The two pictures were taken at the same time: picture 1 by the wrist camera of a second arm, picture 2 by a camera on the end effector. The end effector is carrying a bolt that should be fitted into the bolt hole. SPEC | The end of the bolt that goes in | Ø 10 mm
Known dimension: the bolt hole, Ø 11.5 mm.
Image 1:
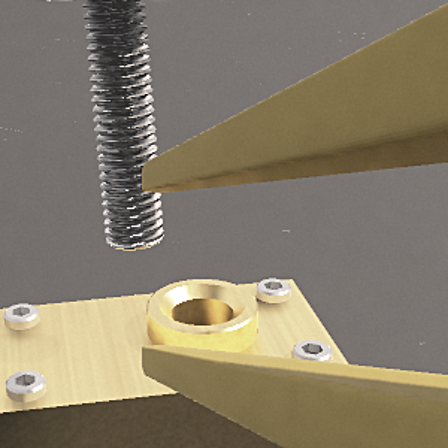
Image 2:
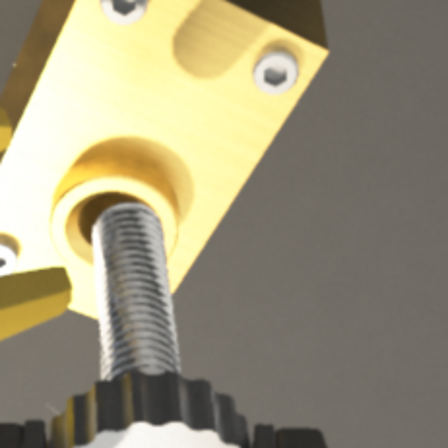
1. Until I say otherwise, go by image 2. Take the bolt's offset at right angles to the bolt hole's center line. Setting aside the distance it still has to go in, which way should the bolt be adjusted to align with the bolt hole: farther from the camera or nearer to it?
Farther
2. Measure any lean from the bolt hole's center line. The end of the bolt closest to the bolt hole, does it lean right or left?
It leans left.
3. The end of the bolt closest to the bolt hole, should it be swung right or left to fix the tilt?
It should be swung right.
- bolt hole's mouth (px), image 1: (202, 303)
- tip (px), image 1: (135, 240)
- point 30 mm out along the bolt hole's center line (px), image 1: (201, 145)
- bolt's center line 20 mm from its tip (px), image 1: (124, 123)
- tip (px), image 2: (128, 229)
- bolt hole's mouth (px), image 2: (113, 231)
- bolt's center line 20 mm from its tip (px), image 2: (137, 325)
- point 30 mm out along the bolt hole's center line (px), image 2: (105, 365)
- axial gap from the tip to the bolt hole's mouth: 15 mm
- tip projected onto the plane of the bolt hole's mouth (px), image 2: (131, 166)
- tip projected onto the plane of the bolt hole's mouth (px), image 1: (138, 317)
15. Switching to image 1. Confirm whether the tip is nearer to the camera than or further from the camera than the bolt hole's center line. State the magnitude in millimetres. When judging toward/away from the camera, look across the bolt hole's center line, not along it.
5 mm nearer
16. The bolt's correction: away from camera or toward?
Away from the camera.
